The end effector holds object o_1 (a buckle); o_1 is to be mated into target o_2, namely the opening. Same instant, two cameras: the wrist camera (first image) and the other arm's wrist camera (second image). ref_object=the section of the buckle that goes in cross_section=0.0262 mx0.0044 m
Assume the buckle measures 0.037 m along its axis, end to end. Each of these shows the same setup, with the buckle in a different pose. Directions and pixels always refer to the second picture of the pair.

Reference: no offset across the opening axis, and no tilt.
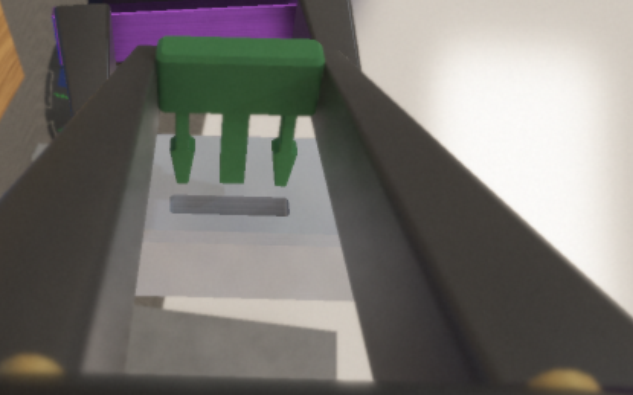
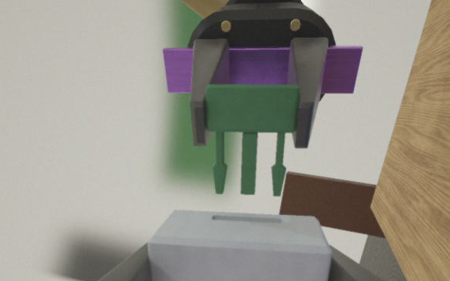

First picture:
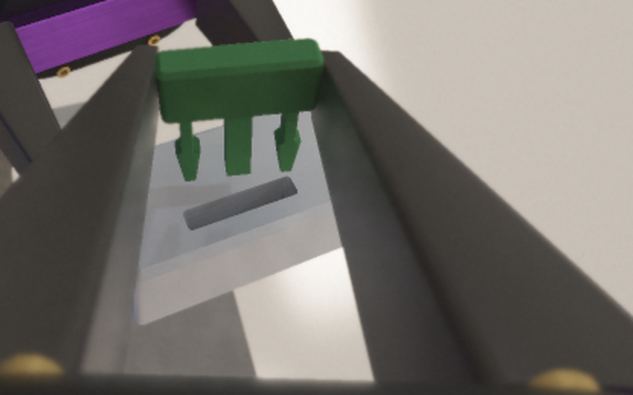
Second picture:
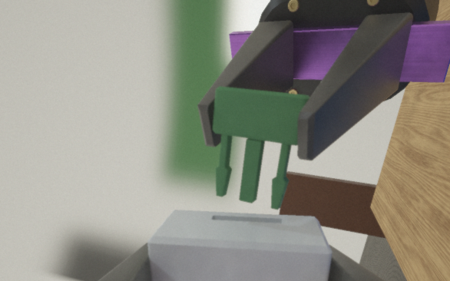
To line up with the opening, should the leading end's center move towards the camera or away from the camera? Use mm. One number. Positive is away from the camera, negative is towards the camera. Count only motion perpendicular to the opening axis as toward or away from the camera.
3.8
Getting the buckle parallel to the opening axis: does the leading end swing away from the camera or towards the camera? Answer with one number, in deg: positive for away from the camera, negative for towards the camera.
-1

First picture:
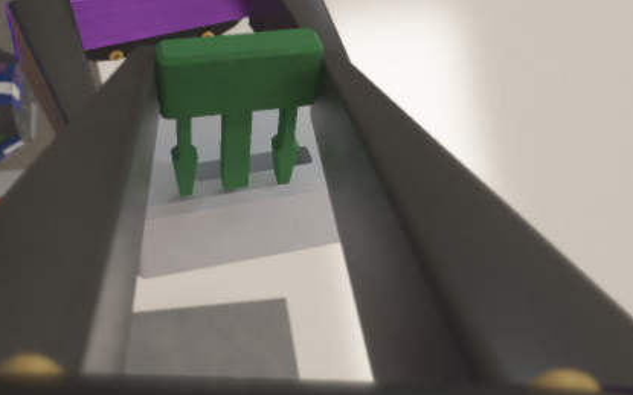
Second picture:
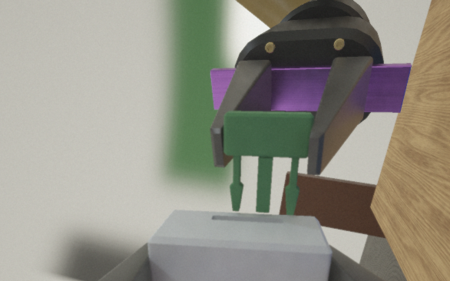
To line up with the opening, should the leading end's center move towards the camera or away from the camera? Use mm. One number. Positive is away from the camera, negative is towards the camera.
-5.4
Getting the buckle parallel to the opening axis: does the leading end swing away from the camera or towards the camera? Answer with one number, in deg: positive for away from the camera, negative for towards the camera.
-4
